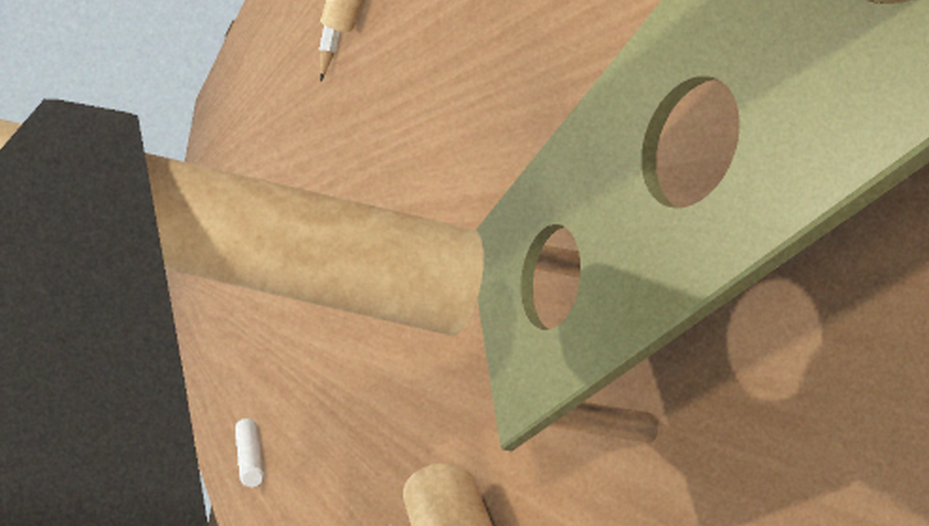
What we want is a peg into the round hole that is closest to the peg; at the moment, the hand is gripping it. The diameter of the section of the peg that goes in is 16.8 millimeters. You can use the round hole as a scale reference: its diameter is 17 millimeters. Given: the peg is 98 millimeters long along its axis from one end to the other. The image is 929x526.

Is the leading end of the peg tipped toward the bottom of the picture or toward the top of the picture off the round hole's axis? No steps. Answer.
Down
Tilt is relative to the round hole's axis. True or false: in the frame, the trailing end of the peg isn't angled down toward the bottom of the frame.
True
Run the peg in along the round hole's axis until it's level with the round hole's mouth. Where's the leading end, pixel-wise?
[554, 298]
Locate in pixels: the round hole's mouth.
[548, 276]
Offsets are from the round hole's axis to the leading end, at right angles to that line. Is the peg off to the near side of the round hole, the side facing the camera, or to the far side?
near
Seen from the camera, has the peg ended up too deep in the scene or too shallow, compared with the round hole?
Too shallow
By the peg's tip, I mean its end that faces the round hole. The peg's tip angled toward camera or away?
toward
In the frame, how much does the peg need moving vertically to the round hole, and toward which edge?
3.3 mm, toward the top edge
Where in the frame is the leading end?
[460, 282]
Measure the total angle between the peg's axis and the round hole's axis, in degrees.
6.1
